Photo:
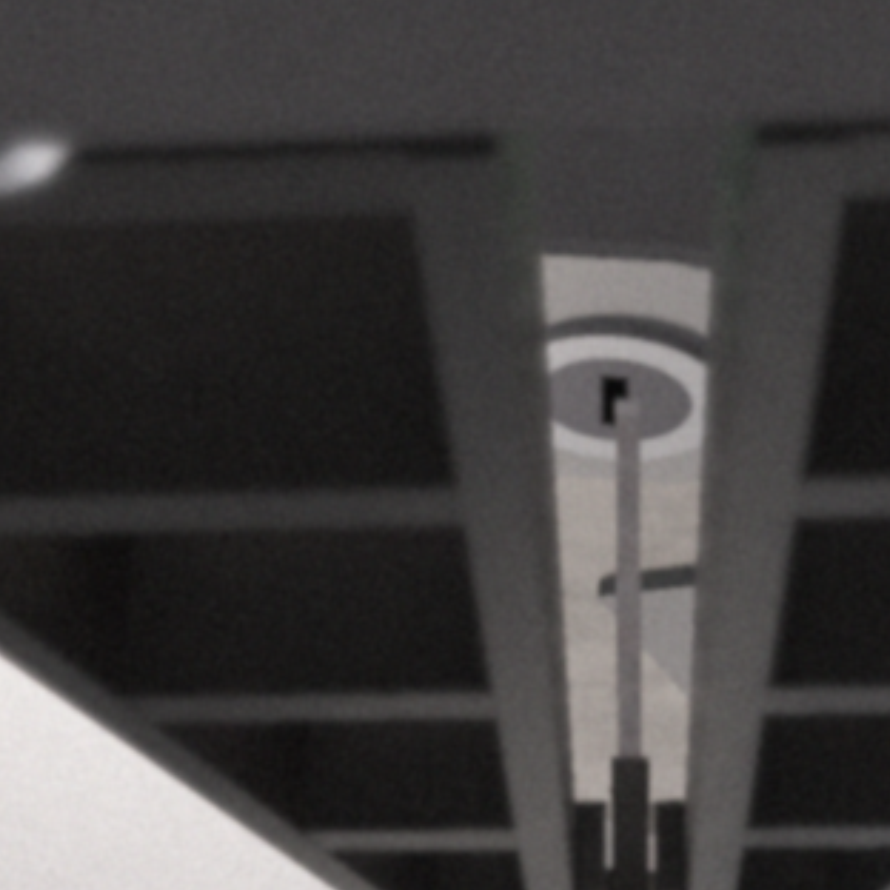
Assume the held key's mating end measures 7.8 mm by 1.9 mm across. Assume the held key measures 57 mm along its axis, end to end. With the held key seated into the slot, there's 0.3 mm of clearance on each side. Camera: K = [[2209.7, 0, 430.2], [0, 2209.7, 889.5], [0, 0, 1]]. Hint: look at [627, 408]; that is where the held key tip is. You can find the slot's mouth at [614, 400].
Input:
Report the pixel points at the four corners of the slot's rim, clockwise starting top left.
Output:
[599, 374], [628, 376], [628, 426], [601, 424]
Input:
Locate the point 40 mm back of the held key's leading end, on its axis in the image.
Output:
[630, 862]
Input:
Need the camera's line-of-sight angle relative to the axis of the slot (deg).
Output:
59°
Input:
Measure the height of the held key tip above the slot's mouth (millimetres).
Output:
7.0 mm
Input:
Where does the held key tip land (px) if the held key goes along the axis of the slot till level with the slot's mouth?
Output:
[635, 335]
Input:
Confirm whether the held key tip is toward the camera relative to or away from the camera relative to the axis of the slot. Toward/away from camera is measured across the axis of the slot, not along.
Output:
toward
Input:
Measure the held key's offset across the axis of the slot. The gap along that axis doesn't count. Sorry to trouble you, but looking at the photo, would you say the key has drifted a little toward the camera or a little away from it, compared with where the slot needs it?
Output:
toward
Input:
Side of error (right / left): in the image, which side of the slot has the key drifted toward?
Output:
Right
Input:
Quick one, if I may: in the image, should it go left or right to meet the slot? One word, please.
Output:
left
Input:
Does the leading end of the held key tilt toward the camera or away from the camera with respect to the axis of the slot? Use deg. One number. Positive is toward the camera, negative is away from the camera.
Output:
-1
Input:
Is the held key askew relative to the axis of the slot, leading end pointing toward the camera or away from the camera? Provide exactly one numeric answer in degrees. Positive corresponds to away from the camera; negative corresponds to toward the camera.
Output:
1
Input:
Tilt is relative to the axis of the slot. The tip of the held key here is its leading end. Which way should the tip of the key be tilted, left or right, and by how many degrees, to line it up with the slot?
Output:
Right, 6 degrees
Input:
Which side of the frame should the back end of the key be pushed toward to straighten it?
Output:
Left
